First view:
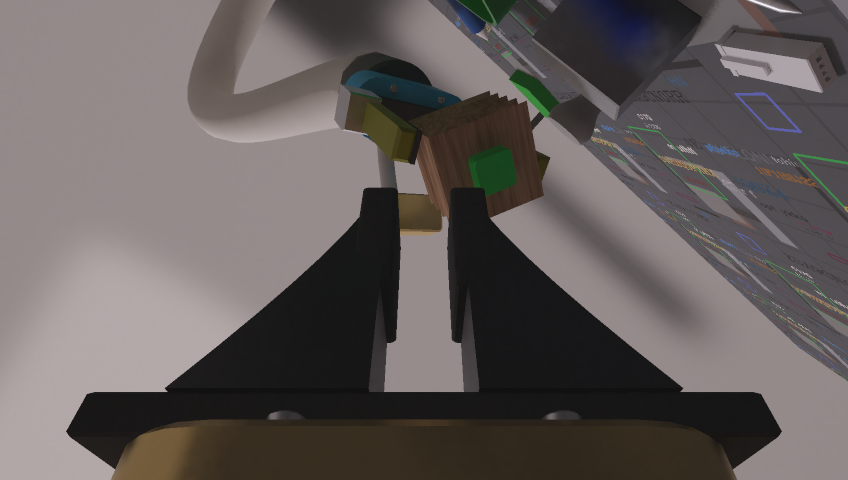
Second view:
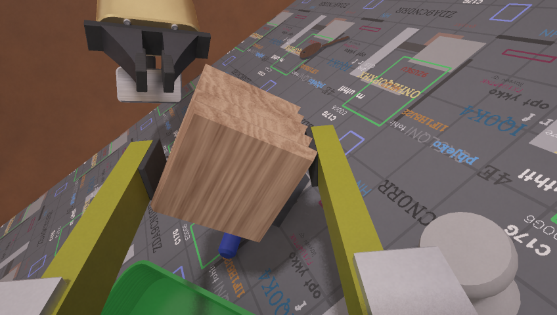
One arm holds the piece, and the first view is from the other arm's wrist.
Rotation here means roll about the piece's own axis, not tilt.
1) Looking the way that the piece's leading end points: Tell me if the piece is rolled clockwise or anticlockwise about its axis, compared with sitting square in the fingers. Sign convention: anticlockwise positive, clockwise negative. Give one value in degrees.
-32

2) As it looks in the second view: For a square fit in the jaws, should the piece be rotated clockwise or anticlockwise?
anticlockwise

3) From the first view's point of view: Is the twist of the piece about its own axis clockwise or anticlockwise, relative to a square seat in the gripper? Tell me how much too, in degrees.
32 degrees anticlockwise

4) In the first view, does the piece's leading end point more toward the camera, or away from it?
toward

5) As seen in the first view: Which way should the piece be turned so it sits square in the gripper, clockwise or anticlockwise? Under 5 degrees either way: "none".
clockwise
